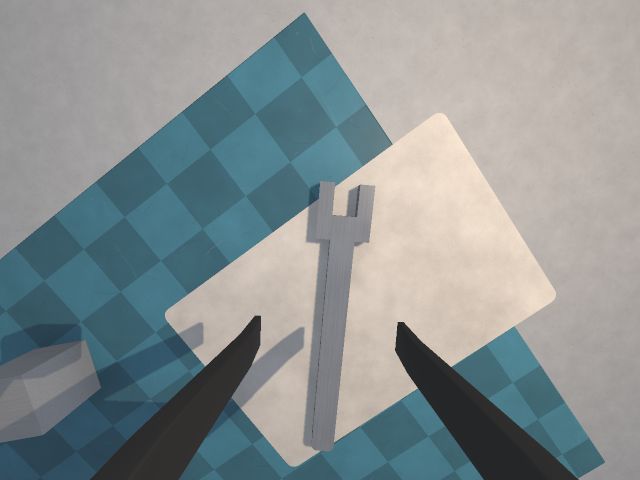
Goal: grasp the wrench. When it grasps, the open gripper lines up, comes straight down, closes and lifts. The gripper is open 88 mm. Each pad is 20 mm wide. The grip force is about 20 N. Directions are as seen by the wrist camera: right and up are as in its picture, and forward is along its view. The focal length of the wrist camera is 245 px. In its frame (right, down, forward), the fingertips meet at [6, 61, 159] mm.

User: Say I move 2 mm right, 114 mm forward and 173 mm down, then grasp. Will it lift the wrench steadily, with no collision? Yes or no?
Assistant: No

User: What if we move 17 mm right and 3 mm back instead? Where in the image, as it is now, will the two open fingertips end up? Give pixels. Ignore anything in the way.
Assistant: [286, 332] and [424, 338]

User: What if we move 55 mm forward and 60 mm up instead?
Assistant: [276, 238] and [376, 243]

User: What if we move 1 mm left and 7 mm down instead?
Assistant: [258, 341] and [394, 347]

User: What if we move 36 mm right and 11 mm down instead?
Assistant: [316, 347] and [451, 353]
